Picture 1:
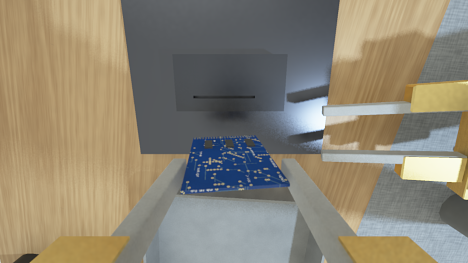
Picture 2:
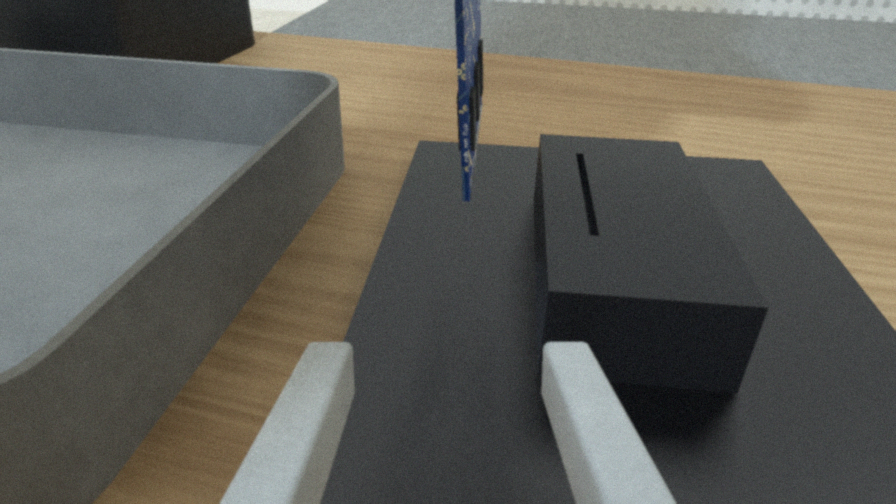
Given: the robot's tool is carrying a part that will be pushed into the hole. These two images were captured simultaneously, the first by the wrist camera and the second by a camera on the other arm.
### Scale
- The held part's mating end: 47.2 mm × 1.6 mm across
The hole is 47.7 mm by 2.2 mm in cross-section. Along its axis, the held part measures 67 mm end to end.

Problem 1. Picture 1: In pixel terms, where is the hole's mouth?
(224, 97)
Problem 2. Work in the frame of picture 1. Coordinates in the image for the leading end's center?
(225, 137)
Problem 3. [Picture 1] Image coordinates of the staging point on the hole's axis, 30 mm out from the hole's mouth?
(221, 100)
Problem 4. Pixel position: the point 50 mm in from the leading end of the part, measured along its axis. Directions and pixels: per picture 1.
(232, 169)
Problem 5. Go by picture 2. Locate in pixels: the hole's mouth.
(586, 189)
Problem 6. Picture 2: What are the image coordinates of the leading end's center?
(473, 149)
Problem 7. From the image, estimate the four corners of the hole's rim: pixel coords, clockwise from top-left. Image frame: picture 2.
(575, 153), (583, 153), (599, 236), (589, 235)
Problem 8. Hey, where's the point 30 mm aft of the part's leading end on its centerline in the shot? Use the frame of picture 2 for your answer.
(470, 32)
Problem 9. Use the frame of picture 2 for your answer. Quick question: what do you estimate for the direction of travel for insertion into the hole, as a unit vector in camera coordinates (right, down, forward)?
[-0.02, 0.85, 0.53]
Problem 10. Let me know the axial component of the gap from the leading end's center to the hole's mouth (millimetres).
9.6 mm
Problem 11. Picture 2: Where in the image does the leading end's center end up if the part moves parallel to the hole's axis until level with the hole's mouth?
(472, 183)
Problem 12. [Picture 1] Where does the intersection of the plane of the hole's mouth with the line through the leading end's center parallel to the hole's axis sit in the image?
(225, 134)
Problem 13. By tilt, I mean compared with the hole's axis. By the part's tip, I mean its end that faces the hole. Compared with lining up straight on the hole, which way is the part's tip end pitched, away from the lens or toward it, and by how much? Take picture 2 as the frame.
Away from the lens, 7°
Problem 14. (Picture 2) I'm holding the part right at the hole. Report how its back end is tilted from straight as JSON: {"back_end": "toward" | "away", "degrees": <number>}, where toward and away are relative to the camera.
{"back_end": "toward", "degrees": 7}
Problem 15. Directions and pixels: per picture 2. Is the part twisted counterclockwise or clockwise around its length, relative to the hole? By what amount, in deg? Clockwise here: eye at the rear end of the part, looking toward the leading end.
0 degrees
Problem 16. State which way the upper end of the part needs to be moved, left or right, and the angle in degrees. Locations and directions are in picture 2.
Right, 3 degrees
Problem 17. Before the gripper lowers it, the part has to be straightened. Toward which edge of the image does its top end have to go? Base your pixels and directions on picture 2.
Right
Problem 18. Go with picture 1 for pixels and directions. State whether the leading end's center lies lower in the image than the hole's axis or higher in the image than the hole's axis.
lower
